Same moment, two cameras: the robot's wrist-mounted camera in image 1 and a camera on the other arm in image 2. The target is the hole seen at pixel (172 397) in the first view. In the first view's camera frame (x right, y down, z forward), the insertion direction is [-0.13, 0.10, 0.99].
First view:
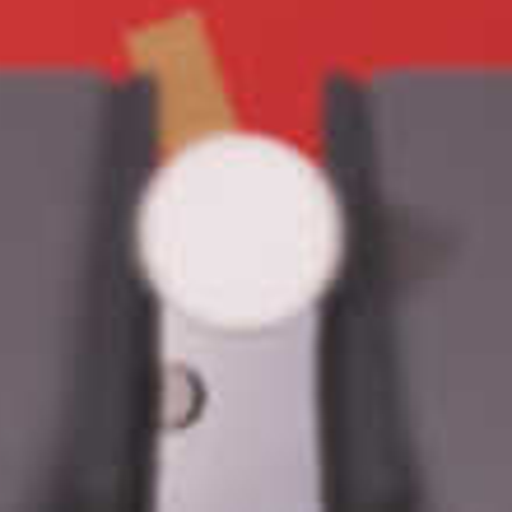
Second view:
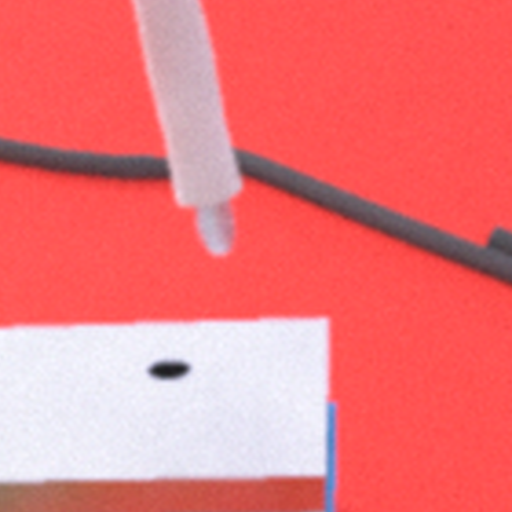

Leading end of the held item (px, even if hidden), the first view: [239, 268]
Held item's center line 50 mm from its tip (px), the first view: [239, 251]
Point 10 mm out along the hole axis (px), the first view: [194, 402]
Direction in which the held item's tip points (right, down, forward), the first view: [0.06, 0.10, 0.99]
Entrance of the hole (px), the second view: [169, 369]
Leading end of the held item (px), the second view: [221, 250]
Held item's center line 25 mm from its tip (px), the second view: [176, 44]
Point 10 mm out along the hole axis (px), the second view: [165, 292]
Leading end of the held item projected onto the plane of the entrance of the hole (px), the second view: [224, 336]
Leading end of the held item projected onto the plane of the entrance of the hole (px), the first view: [212, 271]
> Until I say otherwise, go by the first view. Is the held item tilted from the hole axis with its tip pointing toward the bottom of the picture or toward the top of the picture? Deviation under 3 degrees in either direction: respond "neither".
neither
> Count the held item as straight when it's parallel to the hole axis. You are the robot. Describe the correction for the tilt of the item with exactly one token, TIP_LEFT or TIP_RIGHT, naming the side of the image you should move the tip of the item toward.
TIP_LEFT
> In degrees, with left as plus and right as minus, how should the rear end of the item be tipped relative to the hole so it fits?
-10.9°
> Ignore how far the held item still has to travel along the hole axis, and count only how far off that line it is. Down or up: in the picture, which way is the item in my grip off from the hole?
up
